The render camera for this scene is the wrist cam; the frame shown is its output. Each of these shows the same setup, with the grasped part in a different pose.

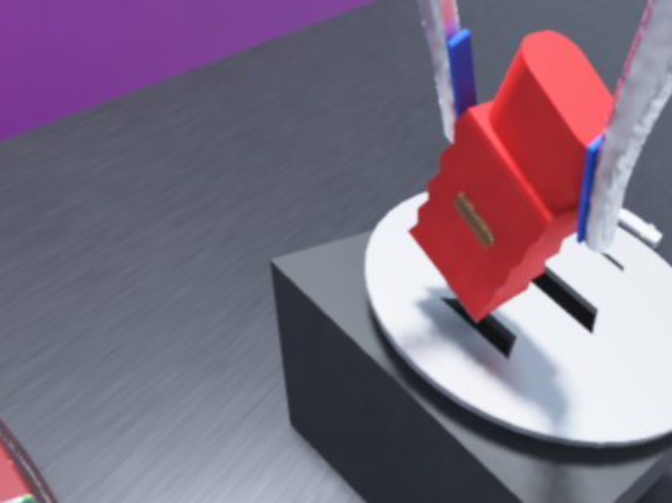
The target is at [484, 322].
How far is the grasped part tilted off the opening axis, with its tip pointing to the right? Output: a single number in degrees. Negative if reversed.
-14

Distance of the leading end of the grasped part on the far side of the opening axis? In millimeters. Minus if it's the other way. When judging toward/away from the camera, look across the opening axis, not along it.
+5

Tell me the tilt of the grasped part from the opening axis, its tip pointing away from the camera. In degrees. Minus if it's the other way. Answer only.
+15

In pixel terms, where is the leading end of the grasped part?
[457, 282]

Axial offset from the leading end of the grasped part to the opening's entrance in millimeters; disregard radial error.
7 mm

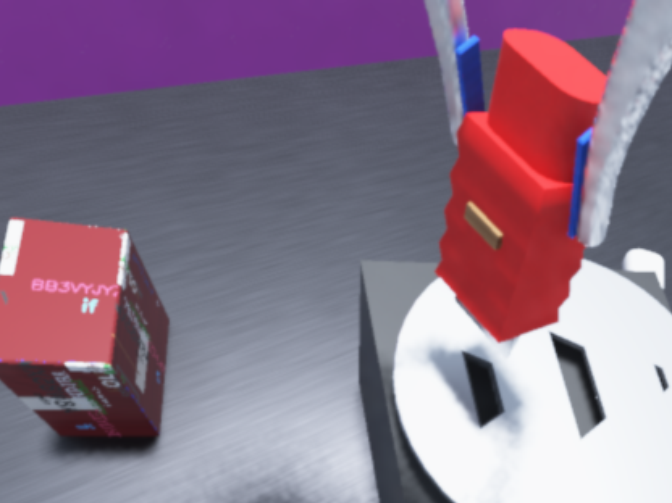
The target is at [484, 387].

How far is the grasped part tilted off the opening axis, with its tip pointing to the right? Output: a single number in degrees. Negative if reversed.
+3

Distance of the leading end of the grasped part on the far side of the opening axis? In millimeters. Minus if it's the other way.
+4

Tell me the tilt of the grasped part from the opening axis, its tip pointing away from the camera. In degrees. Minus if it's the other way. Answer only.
-10

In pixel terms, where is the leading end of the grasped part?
[489, 327]

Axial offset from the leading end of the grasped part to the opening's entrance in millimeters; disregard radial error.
24 mm

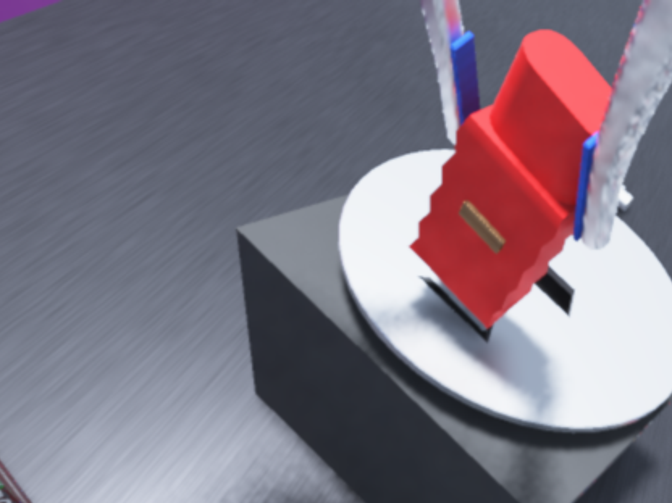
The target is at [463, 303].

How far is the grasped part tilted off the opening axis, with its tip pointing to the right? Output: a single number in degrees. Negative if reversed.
-9

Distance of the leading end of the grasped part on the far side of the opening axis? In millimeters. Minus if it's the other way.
-1

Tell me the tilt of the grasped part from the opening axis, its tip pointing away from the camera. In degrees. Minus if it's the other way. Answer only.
+7

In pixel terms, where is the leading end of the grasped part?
[459, 293]

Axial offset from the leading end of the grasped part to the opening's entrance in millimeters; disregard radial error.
4 mm

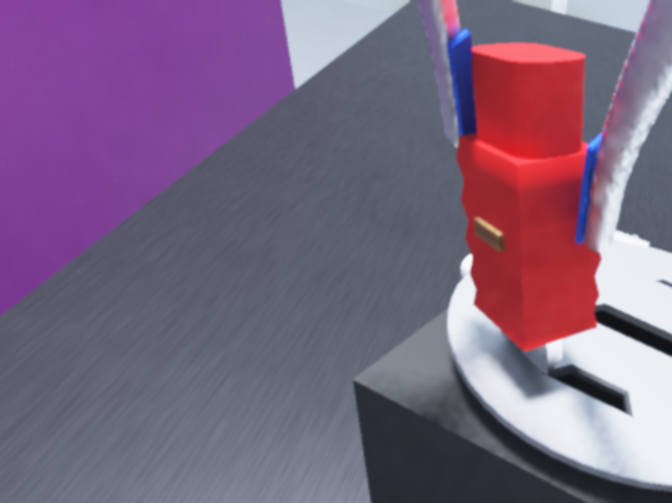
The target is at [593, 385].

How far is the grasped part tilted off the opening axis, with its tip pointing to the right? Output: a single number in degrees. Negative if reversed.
+11

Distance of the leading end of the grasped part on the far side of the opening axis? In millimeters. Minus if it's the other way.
+5

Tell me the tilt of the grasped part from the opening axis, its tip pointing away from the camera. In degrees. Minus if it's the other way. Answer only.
-4

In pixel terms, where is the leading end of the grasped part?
[534, 350]

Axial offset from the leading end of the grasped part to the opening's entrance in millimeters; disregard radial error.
3 mm

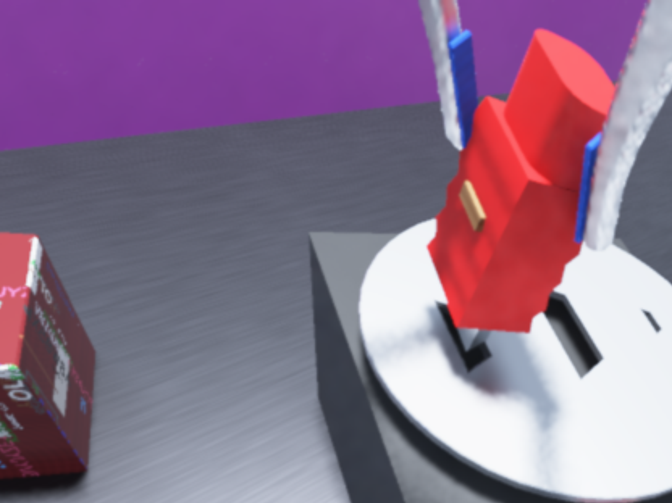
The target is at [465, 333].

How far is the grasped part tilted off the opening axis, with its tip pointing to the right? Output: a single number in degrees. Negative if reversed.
-10

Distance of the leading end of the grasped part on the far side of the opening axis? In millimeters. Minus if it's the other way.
+2

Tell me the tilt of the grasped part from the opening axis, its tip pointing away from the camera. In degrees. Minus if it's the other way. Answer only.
-1

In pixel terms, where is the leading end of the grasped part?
[464, 318]

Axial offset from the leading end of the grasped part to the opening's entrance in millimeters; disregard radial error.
4 mm

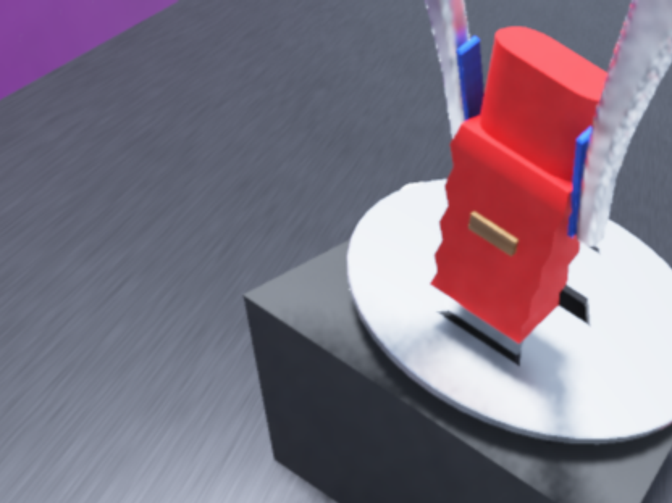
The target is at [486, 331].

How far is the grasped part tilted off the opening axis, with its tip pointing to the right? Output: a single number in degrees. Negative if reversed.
0

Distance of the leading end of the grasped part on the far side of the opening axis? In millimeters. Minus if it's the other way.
0

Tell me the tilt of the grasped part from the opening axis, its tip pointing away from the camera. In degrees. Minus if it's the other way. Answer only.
0

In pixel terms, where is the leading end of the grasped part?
[487, 325]

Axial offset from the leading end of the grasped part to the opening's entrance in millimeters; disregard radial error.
2 mm

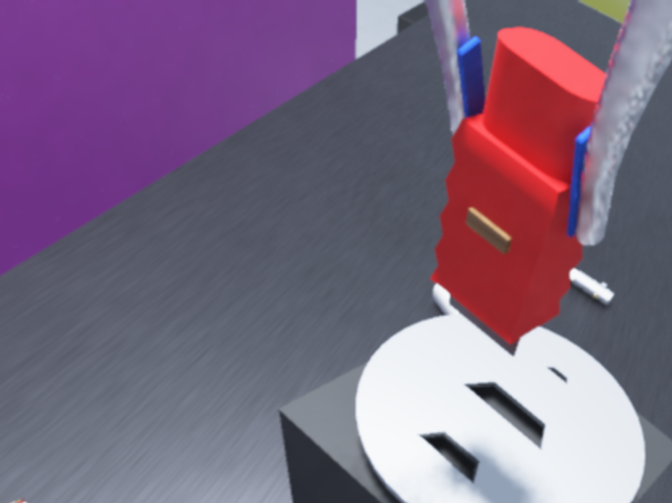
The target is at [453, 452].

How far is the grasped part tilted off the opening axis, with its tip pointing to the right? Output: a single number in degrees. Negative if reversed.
0

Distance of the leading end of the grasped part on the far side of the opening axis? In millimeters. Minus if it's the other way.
0

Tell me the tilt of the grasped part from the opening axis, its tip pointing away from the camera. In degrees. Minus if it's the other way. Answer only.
0

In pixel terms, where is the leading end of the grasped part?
[488, 326]

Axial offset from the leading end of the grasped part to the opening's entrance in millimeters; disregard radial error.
62 mm

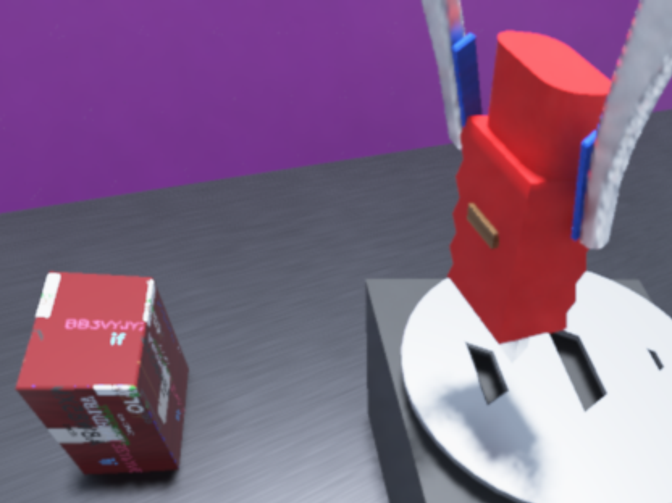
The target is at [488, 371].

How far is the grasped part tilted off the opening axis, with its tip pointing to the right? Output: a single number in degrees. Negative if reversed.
+2

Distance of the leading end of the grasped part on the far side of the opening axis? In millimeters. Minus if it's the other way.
-11

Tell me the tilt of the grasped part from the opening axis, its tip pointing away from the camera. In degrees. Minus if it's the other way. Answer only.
-2

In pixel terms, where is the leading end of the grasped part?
[501, 333]

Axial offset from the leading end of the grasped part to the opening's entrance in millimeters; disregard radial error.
28 mm
